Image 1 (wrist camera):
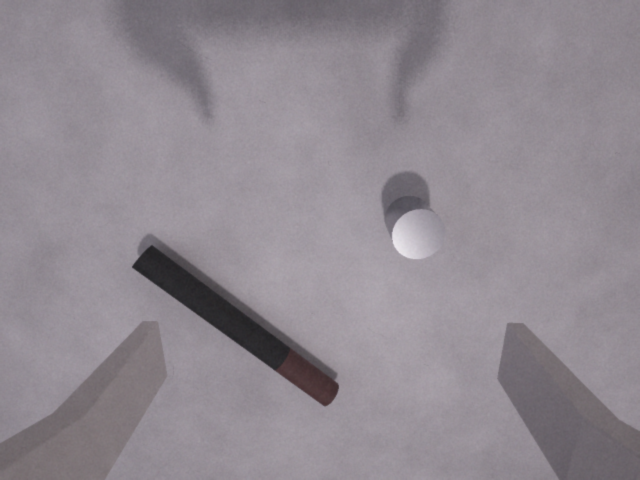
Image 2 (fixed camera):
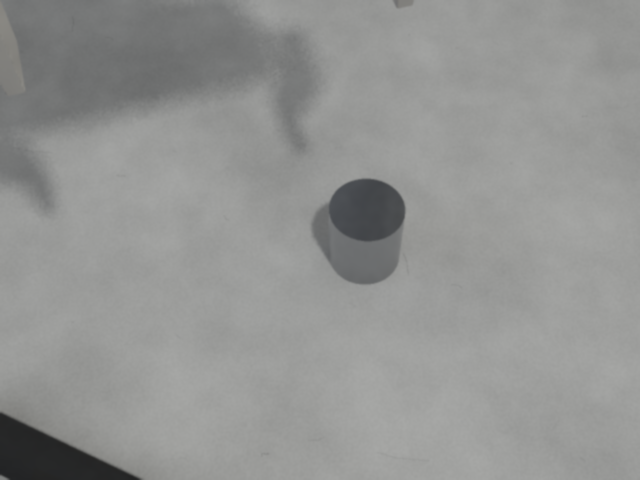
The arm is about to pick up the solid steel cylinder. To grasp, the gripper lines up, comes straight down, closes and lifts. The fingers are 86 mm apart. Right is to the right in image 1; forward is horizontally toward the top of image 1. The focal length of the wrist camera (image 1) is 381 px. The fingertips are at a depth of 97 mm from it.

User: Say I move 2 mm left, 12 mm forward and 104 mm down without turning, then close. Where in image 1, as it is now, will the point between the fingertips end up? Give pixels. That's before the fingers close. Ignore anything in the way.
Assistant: [326, 202]

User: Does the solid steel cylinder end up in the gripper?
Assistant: No
